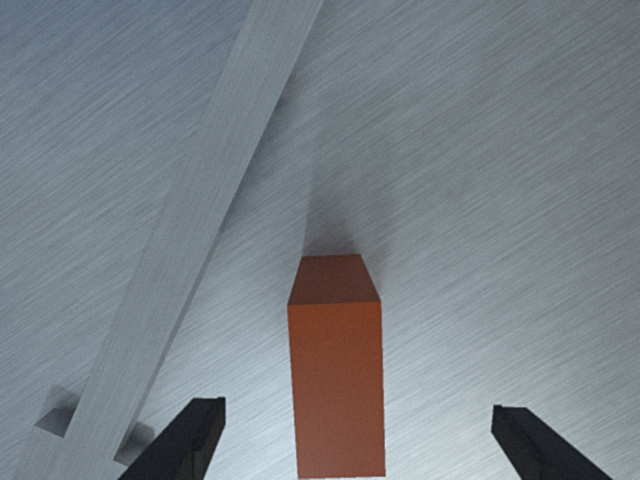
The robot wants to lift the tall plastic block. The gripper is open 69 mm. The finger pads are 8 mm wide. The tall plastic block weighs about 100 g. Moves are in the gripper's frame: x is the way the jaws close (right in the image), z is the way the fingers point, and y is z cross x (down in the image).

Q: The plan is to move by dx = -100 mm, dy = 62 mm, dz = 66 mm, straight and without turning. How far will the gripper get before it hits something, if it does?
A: About 34 mm

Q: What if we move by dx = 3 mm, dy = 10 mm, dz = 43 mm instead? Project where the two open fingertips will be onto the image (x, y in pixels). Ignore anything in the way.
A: [261, 369] and [449, 374]

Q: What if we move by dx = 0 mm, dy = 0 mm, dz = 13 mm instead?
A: [236, 385] and [473, 392]

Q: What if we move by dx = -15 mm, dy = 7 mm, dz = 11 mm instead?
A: [184, 410] and [421, 417]
